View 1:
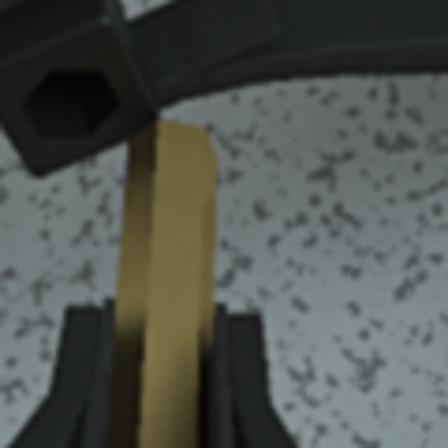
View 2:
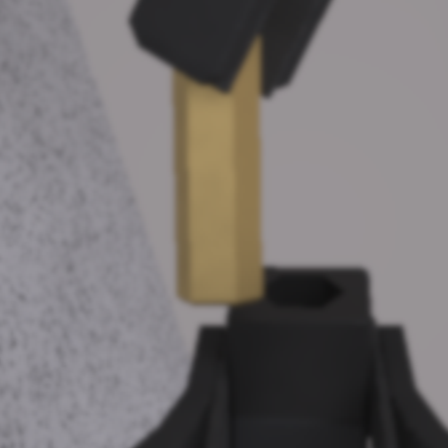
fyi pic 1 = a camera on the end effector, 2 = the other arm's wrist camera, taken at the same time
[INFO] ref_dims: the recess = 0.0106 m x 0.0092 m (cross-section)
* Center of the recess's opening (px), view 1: (71, 104)
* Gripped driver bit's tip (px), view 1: (173, 144)
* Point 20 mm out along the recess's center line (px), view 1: (109, 242)
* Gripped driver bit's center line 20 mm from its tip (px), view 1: (165, 300)
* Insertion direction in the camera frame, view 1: [-0.25, -0.68, 0.68]
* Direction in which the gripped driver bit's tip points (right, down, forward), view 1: [0.02, -0.78, 0.63]
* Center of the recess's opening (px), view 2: (301, 290)
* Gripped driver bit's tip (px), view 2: (219, 301)
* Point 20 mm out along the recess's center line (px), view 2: (301, 129)
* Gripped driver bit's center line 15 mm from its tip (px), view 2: (217, 167)
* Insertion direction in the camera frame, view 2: [0.00, 0.93, 0.36]
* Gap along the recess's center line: 2 mm
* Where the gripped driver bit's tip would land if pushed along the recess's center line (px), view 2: (220, 318)
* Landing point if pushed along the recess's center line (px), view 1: (168, 131)
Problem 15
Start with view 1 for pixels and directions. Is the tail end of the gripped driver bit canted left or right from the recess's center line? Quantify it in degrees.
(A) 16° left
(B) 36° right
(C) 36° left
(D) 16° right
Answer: A
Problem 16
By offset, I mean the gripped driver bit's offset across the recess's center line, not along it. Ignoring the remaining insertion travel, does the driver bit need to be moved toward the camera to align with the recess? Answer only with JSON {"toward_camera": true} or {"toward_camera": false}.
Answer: {"toward_camera": true}
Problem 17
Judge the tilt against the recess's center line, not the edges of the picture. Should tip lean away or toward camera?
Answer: away
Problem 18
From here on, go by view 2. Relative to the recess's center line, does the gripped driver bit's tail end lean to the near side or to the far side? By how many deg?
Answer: 17° to the far side
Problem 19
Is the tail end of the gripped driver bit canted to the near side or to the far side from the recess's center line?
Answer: Far side
